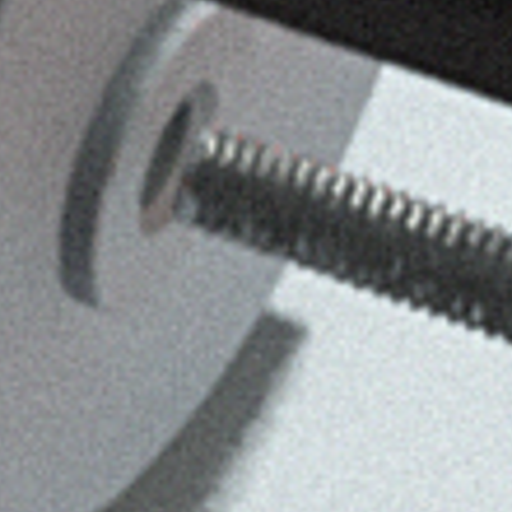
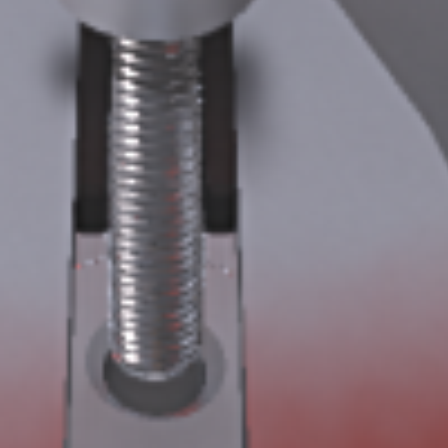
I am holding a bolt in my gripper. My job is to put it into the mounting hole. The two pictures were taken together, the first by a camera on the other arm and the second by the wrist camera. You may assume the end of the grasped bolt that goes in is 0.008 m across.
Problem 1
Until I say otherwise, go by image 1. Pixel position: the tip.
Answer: [196, 173]
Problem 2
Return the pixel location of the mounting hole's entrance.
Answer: [178, 159]
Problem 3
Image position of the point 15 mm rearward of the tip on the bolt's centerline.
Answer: [391, 244]
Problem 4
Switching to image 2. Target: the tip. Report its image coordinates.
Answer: [156, 344]
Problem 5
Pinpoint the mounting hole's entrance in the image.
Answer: [155, 361]
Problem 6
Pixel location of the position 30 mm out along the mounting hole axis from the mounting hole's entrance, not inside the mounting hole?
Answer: [181, 121]
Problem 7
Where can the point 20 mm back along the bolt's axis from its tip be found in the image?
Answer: [156, 186]
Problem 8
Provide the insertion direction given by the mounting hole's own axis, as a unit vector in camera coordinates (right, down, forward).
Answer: [-0.06, 0.69, 0.72]
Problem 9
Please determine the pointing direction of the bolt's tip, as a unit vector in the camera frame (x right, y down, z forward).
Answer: [0.00, 0.70, 0.71]
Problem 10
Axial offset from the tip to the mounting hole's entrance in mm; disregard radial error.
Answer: 1.4 mm
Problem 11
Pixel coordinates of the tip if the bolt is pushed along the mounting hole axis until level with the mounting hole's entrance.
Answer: [155, 354]
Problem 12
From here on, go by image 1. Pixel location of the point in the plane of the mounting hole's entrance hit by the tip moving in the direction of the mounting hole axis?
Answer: [178, 166]
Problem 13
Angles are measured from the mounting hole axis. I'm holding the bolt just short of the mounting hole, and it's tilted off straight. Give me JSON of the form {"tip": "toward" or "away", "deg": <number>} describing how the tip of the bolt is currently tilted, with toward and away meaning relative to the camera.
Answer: {"tip": "toward", "deg": 3}
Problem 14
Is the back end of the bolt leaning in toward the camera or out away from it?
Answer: away
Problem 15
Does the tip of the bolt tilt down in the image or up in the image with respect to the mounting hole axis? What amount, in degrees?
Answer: 2 degrees down
